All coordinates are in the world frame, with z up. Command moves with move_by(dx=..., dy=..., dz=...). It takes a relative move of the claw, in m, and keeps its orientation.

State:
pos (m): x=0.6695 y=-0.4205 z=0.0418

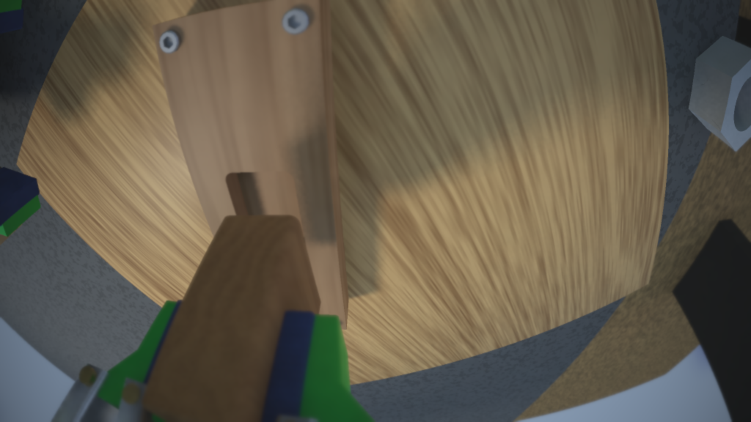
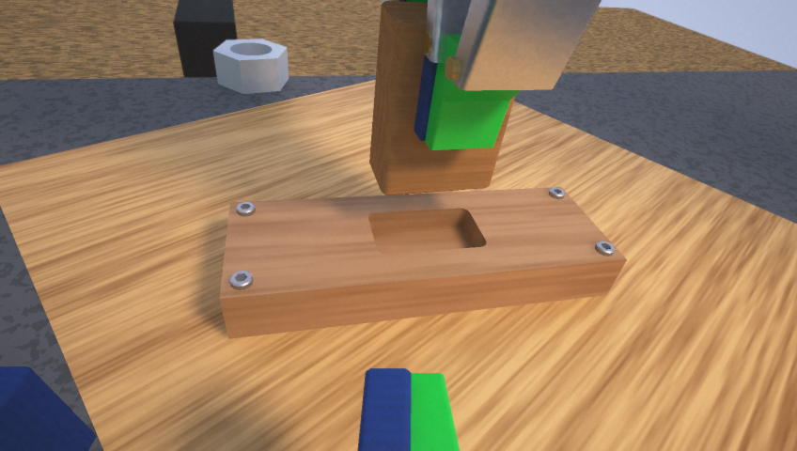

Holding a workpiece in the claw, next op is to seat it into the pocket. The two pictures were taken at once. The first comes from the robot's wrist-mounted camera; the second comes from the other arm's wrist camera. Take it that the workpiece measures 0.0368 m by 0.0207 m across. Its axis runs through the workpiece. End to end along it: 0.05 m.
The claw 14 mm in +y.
move_by(dx=0.0000, dy=0.0140, dz=0.0000)

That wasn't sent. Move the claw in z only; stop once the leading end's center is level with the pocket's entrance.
move_by(dx=0.0000, dy=0.0000, dz=-0.0180)
